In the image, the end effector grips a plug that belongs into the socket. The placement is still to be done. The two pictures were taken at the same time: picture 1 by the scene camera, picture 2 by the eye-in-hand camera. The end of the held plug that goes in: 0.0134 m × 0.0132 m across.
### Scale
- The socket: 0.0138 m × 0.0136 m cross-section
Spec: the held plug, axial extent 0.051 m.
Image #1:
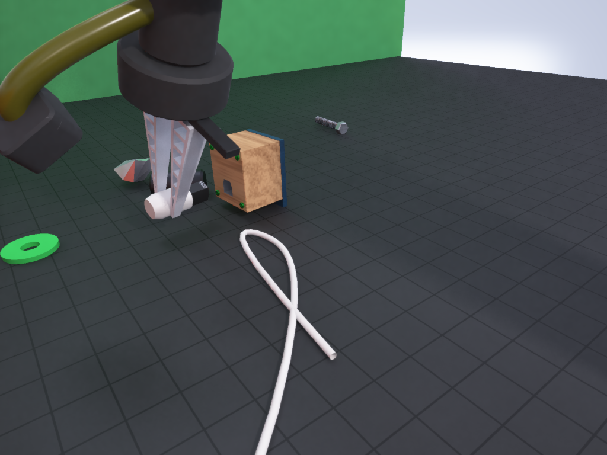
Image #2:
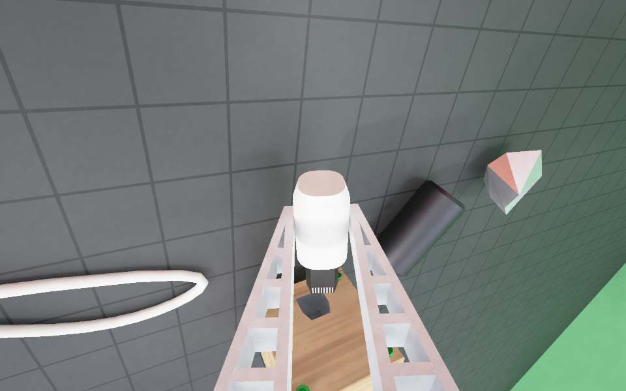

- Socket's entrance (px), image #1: (227, 187)
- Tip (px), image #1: (204, 189)
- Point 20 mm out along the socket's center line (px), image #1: (208, 193)
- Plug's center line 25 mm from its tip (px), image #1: (178, 198)
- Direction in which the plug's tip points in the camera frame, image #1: [0.71, -0.36, 0.61]
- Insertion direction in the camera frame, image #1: [0.74, -0.33, 0.59]
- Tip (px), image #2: (322, 280)
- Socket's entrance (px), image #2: (314, 304)
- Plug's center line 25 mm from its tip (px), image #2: (321, 238)
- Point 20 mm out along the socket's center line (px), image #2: (315, 277)
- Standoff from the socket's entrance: 22.4 mm
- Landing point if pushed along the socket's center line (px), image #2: (320, 311)
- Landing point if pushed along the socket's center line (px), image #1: (226, 182)
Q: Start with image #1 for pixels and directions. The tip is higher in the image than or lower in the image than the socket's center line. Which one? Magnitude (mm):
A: Higher, 4.4 mm
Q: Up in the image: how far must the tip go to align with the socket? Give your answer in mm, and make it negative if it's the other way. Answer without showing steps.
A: -4.4
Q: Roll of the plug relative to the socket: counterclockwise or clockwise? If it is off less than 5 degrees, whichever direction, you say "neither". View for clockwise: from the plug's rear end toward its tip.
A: Clockwise
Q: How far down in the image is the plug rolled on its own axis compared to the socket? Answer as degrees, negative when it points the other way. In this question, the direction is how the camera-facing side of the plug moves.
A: 24
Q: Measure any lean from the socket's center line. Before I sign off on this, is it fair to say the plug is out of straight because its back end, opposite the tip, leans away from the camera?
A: No
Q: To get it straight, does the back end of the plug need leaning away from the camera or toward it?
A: Away from the camera
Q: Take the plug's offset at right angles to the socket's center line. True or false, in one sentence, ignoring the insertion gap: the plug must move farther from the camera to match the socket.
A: True, it must move farther from the camera.
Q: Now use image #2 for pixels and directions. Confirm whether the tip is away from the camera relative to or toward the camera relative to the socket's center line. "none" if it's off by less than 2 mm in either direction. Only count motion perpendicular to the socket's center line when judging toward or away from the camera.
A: Toward
